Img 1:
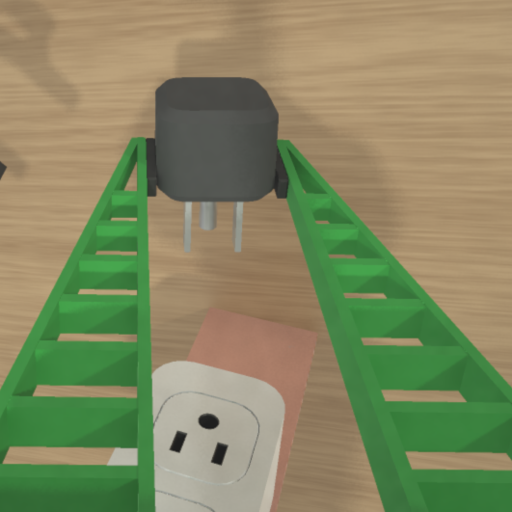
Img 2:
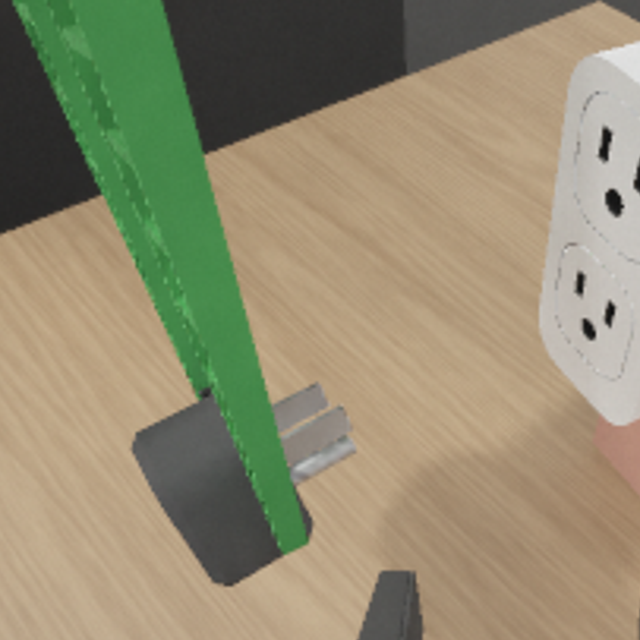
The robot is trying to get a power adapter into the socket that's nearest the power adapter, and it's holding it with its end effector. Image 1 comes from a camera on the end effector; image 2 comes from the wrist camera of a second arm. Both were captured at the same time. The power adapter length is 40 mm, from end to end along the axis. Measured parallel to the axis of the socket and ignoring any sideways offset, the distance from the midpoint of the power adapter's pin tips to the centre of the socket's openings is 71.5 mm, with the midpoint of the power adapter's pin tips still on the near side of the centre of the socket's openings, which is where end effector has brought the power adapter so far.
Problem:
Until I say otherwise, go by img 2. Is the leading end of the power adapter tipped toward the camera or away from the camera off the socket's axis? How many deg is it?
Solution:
1.9° toward

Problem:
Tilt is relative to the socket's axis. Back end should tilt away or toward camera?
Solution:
toward

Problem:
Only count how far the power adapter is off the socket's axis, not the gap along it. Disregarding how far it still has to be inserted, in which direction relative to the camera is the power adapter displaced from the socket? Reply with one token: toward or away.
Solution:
toward

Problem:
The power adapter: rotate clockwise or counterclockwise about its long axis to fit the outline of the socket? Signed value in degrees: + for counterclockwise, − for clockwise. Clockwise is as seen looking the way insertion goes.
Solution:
-19.9

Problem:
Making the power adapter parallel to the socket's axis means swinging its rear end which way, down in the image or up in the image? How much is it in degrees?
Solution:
5.4° up

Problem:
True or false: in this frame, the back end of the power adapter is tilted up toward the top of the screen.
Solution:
False
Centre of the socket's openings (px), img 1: (203, 435)
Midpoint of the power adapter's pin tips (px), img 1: (209, 237)
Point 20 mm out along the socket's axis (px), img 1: (207, 384)
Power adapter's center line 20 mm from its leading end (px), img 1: (212, 167)
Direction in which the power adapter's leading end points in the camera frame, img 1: [0.00, 0.94, 0.35]
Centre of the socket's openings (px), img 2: (591, 313)
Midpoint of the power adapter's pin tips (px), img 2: (343, 423)
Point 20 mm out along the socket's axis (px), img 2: (528, 340)
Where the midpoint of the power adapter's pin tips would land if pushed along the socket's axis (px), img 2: (597, 314)
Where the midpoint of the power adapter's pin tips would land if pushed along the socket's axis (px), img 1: (195, 437)
